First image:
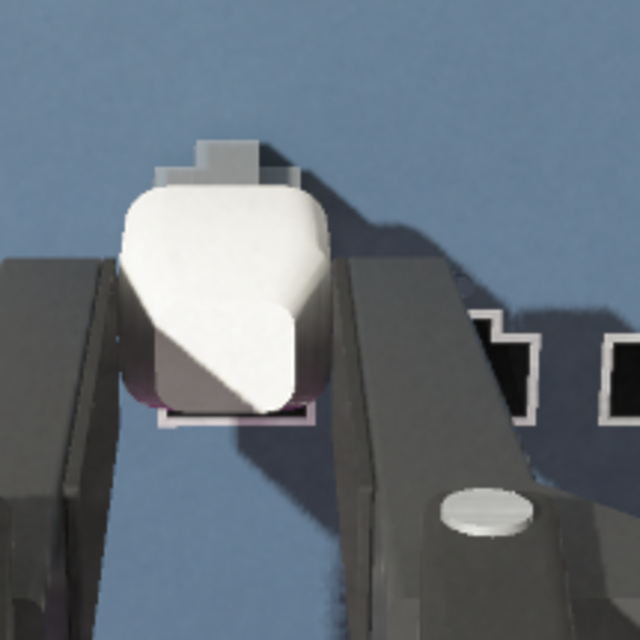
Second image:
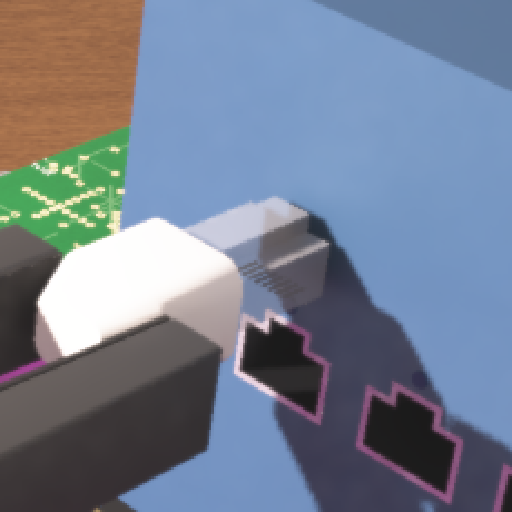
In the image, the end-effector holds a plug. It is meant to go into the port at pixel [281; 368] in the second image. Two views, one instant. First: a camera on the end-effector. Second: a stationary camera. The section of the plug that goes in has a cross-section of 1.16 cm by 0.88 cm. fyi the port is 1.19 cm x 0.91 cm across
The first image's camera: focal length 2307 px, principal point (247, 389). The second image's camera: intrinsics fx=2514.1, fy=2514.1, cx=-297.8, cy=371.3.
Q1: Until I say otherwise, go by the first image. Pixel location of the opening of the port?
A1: (236, 380)
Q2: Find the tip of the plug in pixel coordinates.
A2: (227, 204)
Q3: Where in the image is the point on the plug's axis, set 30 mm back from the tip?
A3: (225, 339)
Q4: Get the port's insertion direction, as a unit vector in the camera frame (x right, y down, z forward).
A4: [0.00, -0.38, 0.92]
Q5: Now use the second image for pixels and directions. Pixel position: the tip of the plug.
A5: (287, 247)
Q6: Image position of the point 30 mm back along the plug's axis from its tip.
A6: (89, 331)
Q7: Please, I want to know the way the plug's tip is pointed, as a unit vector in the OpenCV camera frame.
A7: [0.81, -0.32, 0.50]
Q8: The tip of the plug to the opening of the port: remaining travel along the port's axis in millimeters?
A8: 1.3 mm
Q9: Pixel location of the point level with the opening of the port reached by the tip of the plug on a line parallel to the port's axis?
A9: (295, 244)
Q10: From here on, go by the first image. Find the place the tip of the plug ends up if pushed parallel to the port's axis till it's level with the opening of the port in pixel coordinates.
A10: (227, 199)
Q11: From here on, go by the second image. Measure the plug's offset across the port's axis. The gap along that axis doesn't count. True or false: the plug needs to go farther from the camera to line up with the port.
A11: True
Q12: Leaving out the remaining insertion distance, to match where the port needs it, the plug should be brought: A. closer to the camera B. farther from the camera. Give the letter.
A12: B
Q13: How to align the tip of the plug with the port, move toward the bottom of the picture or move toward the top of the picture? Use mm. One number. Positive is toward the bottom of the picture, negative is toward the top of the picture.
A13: 12.1
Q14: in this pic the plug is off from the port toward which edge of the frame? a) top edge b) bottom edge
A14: a
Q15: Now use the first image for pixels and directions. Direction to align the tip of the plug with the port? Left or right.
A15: Right
